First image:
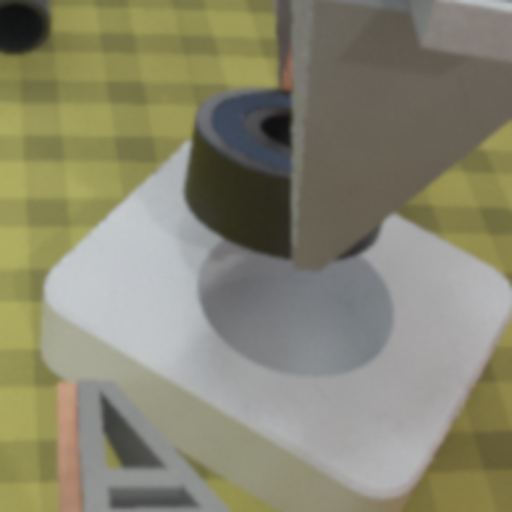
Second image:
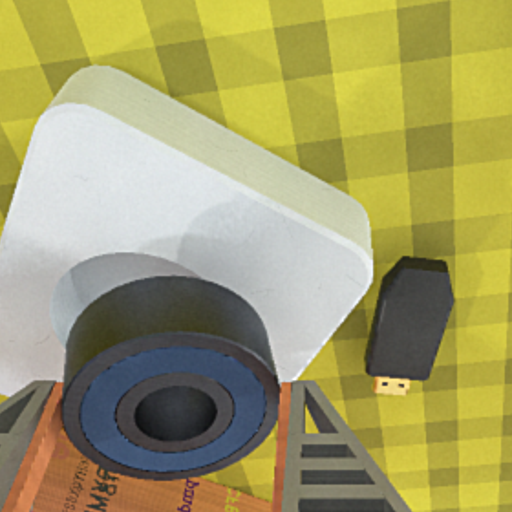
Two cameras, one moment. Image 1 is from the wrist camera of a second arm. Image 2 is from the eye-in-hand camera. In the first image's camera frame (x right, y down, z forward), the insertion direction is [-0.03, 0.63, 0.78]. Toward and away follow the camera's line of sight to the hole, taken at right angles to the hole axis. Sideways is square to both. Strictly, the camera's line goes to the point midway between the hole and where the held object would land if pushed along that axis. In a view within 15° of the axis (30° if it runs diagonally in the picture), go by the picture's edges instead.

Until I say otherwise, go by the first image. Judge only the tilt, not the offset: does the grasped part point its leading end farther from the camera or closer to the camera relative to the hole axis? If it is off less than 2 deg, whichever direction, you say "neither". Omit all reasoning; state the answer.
closer
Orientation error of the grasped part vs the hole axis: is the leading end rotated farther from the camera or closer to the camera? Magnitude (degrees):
13 deg closer
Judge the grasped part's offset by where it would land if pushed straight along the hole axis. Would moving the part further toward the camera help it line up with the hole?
Yes
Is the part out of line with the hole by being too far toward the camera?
No
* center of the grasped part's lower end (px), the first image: (282, 205)
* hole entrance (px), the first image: (297, 296)
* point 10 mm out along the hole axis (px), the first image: (310, 254)
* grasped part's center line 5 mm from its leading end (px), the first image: (288, 178)
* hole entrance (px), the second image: (144, 328)
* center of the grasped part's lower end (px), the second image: (171, 356)
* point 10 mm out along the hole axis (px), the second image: (132, 366)
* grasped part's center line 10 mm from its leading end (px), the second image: (174, 400)
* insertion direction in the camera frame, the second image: [0.00, -0.69, 0.73]
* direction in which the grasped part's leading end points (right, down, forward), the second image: [-0.22, -0.68, 0.70]
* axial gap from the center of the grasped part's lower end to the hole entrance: 12.4 mm
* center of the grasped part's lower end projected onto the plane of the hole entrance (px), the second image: (183, 309)
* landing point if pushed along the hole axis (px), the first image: (268, 259)
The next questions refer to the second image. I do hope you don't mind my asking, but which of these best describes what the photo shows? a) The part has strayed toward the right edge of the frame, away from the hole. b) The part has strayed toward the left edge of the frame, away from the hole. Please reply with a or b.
a
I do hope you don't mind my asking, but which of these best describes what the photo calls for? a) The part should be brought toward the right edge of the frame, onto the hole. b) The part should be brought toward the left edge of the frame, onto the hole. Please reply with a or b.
b
